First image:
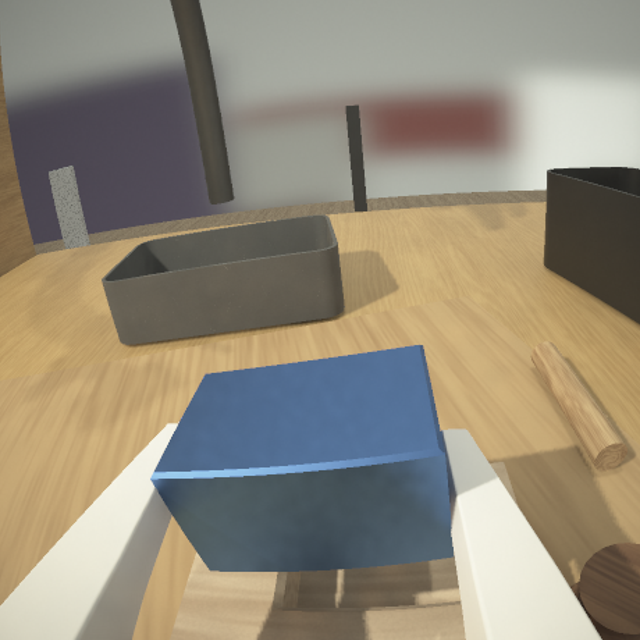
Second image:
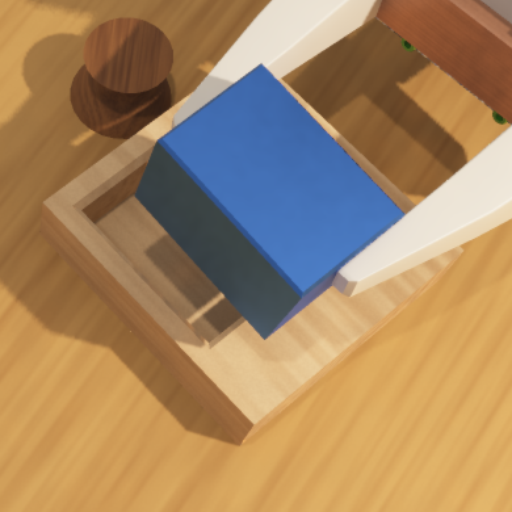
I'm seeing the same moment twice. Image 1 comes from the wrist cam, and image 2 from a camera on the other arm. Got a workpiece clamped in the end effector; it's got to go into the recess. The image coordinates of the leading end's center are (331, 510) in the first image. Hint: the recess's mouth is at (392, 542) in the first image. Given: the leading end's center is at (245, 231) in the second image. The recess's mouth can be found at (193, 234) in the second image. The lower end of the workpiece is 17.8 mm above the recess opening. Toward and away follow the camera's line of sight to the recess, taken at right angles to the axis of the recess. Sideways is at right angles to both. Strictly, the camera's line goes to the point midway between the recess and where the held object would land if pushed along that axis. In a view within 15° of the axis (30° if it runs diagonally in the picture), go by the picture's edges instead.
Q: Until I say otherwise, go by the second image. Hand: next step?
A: Swing the workpiece's rear end 4 degrees left and 3 degrees farther from the camera, pivoting on its leading end. Move the workpiece 0.0132 m left and 0.0038 m farther from the camera. Then push it straight in.
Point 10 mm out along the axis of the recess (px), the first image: (390, 519)
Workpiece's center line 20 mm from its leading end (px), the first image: (310, 449)
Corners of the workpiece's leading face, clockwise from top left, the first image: (245, 468), (432, 449), (449, 556), (216, 570)
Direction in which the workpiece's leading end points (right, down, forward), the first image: [0.17, 0.90, 0.41]
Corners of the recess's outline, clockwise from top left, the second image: (81, 206), (177, 136), (306, 263), (210, 340)
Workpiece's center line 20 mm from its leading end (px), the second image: (267, 197)
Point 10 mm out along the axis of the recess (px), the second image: (199, 217)
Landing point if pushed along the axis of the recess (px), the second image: (232, 261)
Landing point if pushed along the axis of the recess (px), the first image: (340, 552)
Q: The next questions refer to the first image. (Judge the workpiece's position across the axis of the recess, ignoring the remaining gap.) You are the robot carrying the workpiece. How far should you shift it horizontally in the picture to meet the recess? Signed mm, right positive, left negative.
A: +13.7 mm
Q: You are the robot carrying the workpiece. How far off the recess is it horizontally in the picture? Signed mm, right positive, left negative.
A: -13.7 mm
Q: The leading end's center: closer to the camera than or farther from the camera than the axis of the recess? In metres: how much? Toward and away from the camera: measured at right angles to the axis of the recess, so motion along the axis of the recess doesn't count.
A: 0.0011 m closer
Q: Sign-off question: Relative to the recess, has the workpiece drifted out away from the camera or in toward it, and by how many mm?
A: In toward the camera, 1.1 mm
